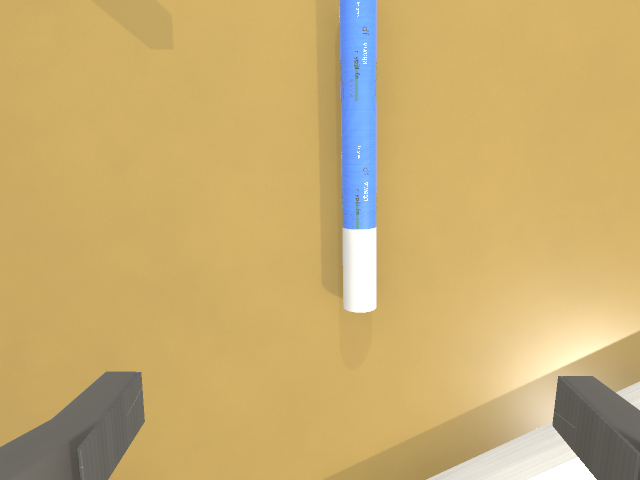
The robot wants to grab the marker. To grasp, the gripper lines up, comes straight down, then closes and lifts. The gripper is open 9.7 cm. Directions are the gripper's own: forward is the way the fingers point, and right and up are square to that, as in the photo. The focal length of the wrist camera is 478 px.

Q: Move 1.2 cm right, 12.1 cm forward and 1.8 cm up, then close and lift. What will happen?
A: It's held firmly, and lifts cleanly.

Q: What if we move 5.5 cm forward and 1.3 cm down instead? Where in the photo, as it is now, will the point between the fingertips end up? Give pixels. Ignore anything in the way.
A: [339, 351]

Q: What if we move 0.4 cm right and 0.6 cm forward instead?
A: [363, 386]
